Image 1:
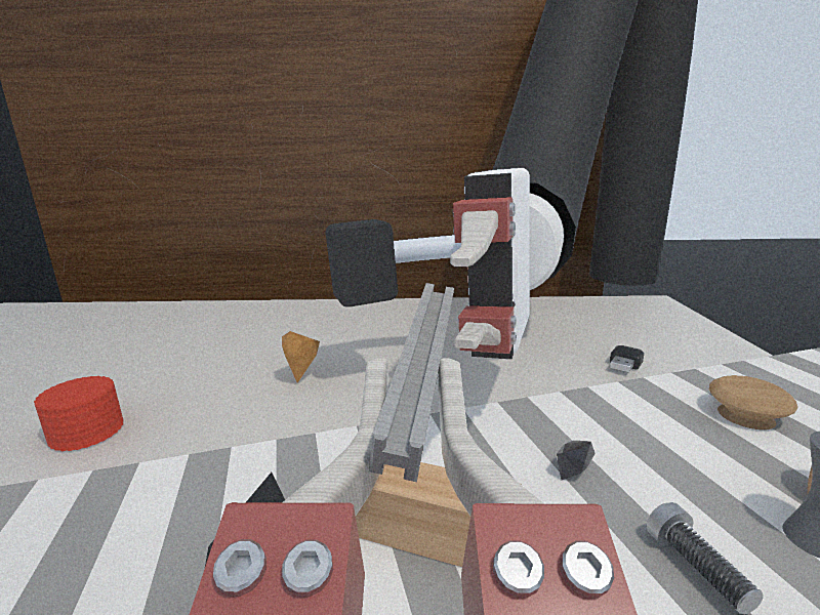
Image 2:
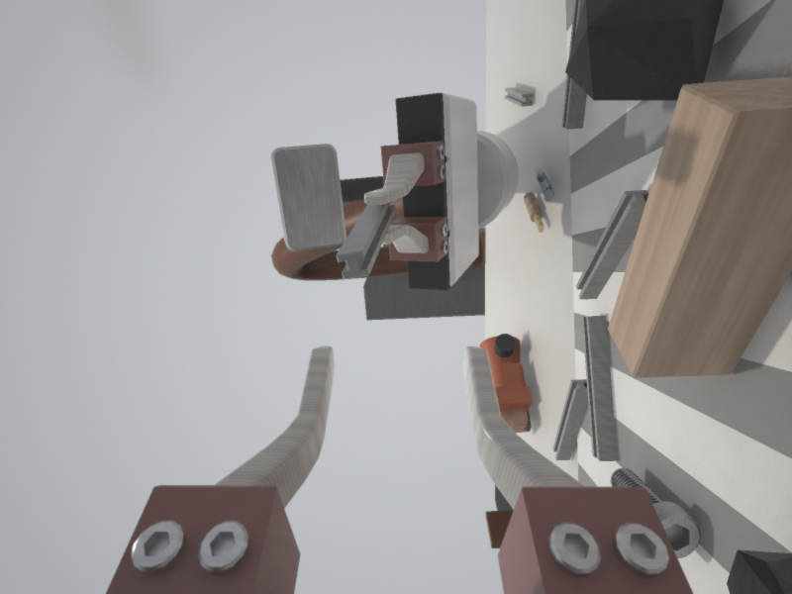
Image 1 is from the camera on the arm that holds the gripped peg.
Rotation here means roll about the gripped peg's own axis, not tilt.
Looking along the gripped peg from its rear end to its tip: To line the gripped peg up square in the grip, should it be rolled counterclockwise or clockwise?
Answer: Counterclockwise
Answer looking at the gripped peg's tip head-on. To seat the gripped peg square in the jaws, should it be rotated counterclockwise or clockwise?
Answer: Clockwise
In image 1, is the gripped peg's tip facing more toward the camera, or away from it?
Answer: Away
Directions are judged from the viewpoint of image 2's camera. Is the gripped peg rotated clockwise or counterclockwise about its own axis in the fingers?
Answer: Counterclockwise
